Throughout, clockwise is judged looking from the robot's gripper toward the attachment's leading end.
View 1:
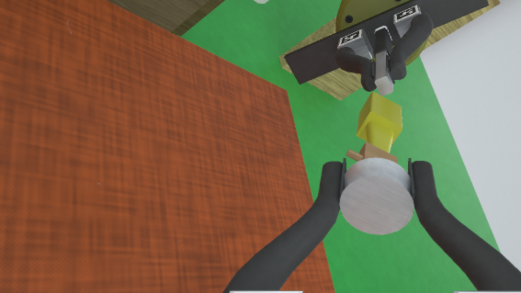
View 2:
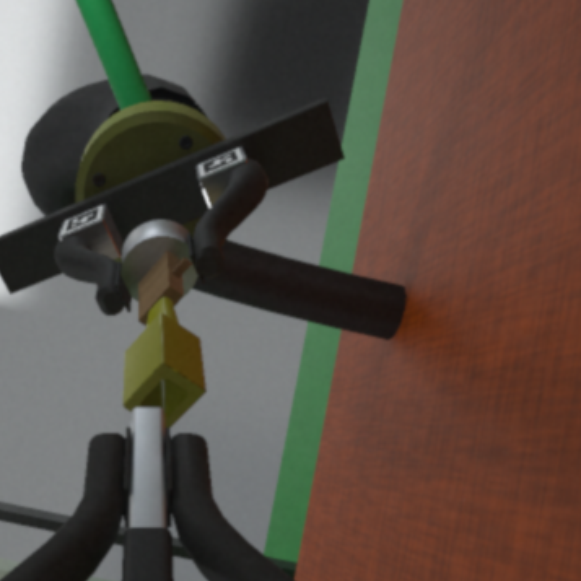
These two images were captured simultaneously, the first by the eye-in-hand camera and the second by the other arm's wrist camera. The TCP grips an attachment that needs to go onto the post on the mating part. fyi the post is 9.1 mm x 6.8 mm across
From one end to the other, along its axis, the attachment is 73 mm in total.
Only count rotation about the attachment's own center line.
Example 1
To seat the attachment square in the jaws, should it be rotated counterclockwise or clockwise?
Counterclockwise
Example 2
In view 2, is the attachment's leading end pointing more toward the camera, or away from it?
Toward
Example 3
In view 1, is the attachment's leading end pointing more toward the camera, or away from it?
Away
